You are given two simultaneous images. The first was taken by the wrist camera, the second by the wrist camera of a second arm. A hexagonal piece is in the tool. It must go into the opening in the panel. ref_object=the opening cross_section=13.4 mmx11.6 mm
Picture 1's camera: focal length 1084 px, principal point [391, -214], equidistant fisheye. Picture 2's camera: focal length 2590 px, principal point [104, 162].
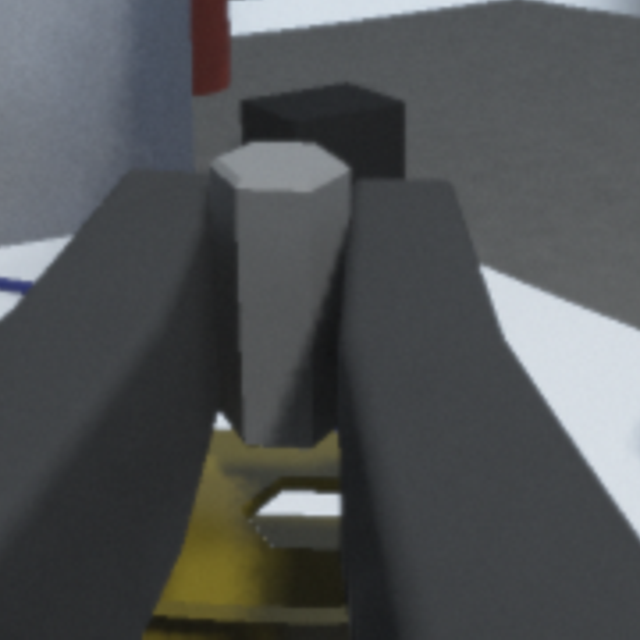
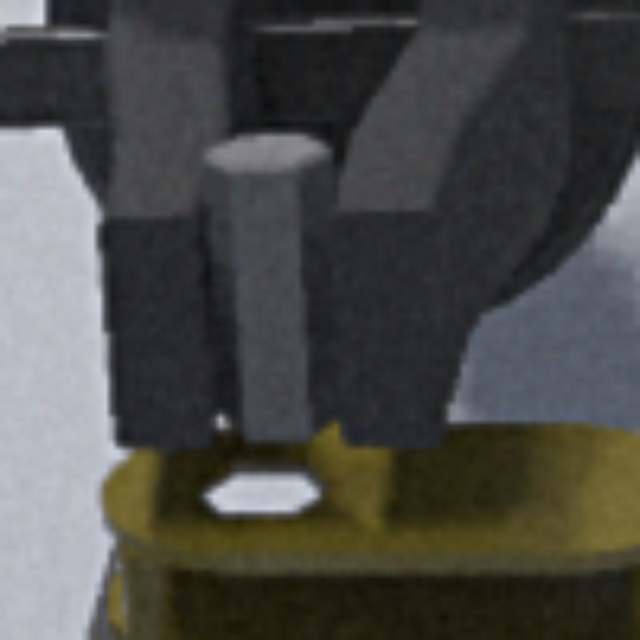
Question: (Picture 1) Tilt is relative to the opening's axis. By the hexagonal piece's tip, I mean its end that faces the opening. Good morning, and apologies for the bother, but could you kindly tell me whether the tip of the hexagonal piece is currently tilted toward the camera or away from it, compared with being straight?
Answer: Away
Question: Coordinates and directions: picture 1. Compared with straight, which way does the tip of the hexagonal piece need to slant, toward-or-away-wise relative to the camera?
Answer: Toward the camera
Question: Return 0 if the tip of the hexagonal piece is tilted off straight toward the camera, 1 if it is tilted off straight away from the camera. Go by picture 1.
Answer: 1
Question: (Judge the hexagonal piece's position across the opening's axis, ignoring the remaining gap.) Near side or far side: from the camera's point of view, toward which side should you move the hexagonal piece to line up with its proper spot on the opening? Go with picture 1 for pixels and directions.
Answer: Near side
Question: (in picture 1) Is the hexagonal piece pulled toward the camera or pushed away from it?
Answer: pushed
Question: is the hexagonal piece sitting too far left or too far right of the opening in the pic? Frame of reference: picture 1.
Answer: too far left
